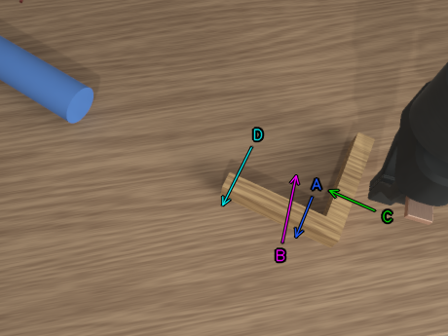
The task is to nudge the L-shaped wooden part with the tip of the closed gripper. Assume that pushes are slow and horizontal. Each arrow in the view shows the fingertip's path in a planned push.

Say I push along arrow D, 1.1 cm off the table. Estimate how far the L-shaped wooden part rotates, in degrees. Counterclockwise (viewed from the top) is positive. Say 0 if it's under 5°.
23

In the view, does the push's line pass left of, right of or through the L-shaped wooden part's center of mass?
Left of it

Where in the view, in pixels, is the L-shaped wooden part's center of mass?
[311, 195]

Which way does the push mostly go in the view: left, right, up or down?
down

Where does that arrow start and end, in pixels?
From [251, 147] to [222, 205]
